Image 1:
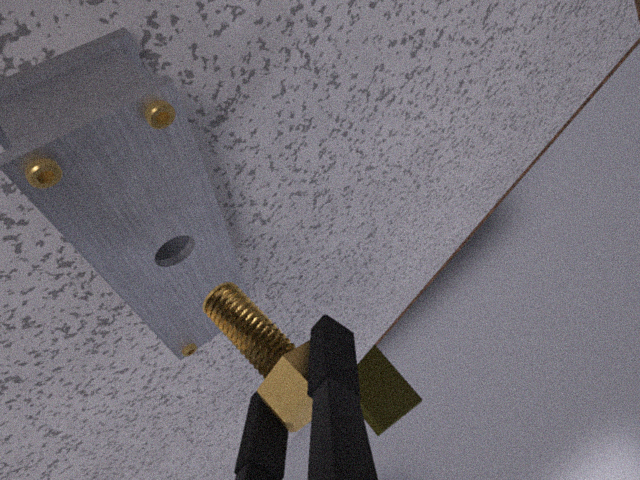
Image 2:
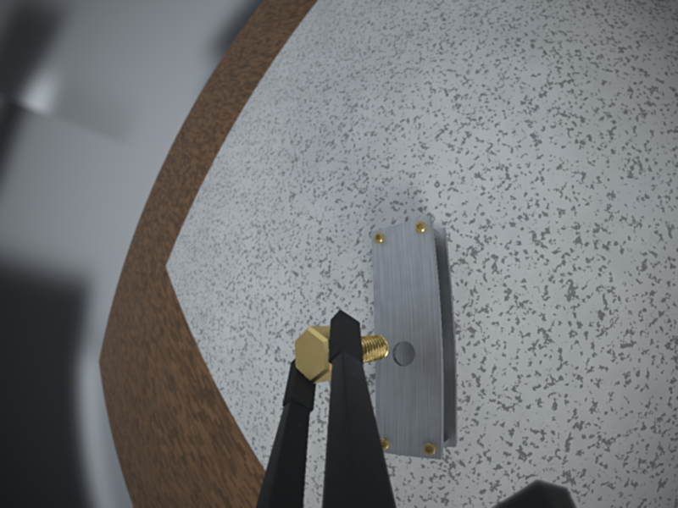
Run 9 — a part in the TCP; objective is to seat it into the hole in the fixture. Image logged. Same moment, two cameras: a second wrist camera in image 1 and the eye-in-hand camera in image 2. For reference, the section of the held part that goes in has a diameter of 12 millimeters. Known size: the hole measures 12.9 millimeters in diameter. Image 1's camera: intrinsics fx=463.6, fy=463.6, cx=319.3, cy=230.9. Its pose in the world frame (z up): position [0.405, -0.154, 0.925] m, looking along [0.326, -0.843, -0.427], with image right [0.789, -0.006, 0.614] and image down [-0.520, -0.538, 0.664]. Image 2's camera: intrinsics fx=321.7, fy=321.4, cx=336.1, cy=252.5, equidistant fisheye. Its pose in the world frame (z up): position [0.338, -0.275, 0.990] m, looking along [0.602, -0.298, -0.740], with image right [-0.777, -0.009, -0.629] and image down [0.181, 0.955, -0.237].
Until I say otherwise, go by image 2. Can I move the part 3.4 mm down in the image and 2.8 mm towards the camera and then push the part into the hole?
Not yet. Swing the part's tail end 4 degrees up in the image and 6 degrees towards the camera, pivoting on its tip. Then make that move, and push it straight in.
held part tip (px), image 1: (219, 297)
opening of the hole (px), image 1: (175, 251)
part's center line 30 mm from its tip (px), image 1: (287, 369)
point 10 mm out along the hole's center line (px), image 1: (191, 275)
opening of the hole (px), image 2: (403, 353)
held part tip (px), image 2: (378, 347)
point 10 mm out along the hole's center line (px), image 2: (393, 354)
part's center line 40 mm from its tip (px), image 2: (312, 354)
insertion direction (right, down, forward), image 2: [0.63, 0.24, 0.74]
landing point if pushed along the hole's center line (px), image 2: (398, 347)
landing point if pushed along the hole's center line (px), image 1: (186, 251)

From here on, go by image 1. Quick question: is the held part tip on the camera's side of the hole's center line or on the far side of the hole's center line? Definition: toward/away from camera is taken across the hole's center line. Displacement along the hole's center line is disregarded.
far side

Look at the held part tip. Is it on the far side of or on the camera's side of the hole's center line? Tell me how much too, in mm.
far side, 3.6 mm
